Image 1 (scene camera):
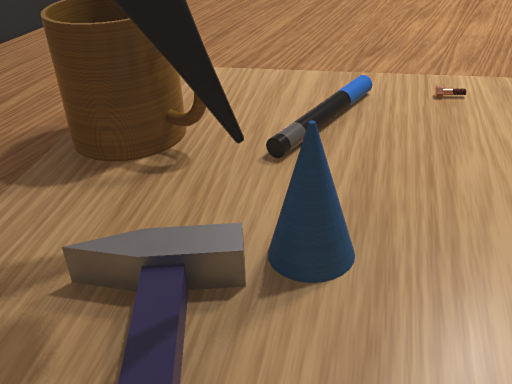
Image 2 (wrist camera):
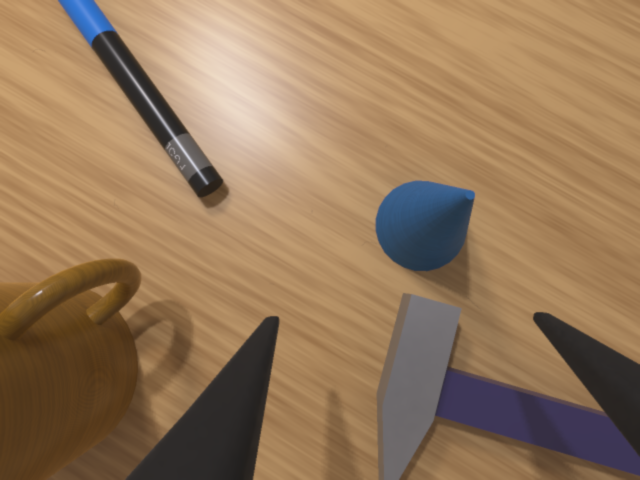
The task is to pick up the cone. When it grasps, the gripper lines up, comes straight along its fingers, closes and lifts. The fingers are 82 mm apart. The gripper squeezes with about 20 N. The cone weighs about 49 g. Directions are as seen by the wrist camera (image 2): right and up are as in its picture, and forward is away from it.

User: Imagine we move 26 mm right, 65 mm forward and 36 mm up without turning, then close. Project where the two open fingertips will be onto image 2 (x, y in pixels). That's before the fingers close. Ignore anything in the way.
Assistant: (346, 219) and (521, 216)

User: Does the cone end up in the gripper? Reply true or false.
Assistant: true

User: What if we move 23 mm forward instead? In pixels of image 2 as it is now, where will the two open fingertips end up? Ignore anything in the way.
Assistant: (284, 309) and (503, 306)

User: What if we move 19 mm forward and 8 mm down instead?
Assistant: (284, 333) and (508, 330)

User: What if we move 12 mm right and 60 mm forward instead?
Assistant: (317, 296) and (496, 293)

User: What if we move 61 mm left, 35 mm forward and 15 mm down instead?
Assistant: (137, 342) and (340, 339)
